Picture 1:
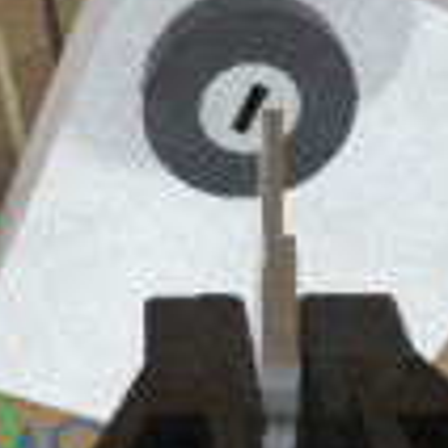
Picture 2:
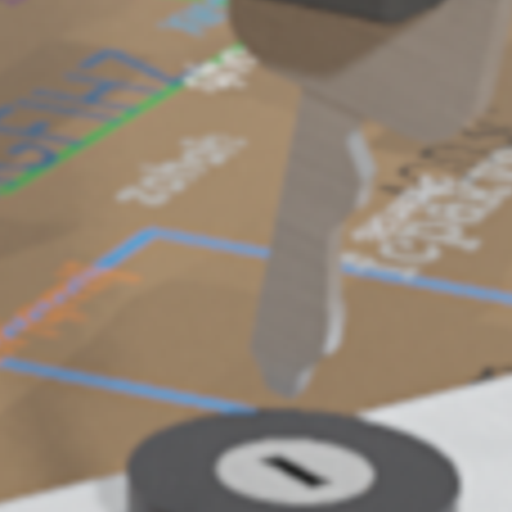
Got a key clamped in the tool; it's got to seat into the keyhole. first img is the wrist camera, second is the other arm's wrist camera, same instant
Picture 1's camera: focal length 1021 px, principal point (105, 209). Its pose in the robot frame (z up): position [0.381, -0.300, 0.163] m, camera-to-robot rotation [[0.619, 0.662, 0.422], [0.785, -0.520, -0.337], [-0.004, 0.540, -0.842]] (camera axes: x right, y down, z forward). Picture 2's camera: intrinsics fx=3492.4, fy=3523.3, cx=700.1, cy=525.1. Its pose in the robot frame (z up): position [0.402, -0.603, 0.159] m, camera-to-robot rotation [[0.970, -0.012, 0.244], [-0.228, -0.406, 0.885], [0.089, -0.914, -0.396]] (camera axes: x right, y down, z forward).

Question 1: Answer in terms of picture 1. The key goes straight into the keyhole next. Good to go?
Not yet. Tilt the key's rear end 10.1° right and 10.4° toward the camera, pivoting on its tip. Twist it 22.1° clockwise, as seen from its rear end. Move the key 2.4 mm left and 1.7 mm away from the camera. Then slide it straight in.

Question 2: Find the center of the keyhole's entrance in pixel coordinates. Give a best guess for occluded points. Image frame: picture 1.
(249, 109)

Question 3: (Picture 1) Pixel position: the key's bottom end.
(270, 115)

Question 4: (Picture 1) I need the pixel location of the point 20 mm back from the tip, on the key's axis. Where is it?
(270, 227)

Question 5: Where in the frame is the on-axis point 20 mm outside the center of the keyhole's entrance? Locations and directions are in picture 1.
(269, 185)

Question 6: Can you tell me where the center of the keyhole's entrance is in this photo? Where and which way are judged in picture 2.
(295, 471)

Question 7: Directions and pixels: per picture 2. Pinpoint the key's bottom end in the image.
(285, 389)

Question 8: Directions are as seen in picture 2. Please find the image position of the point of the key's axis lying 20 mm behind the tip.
(327, 192)

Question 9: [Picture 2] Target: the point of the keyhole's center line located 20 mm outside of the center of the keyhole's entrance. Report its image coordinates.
(305, 252)

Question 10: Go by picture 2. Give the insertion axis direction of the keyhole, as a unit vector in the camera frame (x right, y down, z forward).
[-0.09, 0.91, 0.40]

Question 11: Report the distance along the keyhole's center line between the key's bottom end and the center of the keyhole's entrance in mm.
6.5 mm

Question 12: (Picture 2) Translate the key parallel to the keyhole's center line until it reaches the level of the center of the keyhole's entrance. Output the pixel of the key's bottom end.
(282, 458)

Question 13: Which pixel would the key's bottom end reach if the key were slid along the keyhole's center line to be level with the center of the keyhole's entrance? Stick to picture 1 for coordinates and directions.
(264, 93)
